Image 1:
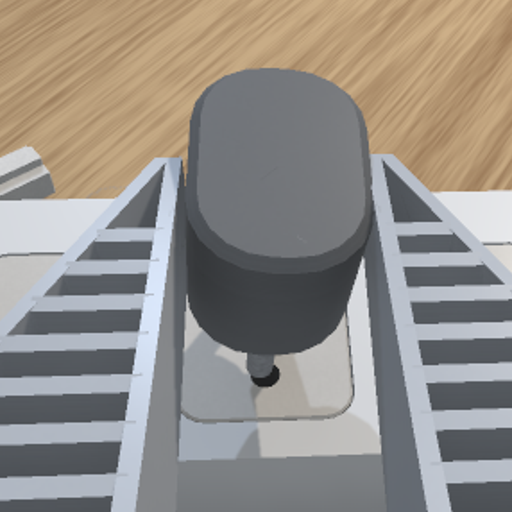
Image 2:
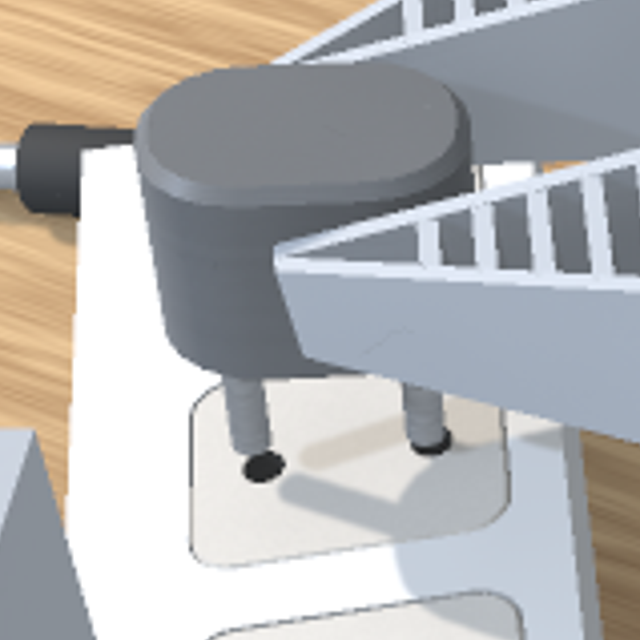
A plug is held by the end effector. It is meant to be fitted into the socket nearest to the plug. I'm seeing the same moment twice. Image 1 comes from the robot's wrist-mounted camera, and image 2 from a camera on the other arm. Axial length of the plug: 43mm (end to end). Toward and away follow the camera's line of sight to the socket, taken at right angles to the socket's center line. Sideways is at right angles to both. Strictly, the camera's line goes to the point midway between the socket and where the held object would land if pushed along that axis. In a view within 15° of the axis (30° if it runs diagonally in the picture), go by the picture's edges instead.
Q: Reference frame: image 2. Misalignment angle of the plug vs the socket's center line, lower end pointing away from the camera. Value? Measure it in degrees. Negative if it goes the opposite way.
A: -4
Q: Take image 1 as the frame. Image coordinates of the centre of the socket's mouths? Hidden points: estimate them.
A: [264, 326]
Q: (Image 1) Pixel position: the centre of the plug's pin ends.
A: [259, 314]
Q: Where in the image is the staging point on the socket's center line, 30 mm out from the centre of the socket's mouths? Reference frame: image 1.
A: [259, 206]
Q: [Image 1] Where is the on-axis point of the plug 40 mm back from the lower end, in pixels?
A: [279, 167]
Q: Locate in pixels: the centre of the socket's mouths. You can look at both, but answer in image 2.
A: [348, 454]
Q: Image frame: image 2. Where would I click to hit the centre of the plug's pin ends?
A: [339, 441]
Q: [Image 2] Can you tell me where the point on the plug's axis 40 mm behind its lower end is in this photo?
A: [305, 144]
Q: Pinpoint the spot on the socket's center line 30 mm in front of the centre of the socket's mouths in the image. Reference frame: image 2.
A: [284, 261]
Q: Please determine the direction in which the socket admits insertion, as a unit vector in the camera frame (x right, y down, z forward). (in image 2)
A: [0.06, 0.61, 0.79]
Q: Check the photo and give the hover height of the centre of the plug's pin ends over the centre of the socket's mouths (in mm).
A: 3.2 mm
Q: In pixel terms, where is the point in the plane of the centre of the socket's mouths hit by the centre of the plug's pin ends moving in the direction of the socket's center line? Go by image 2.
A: [345, 460]
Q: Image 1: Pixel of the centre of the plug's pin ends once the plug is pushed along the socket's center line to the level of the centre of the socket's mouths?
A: [259, 325]
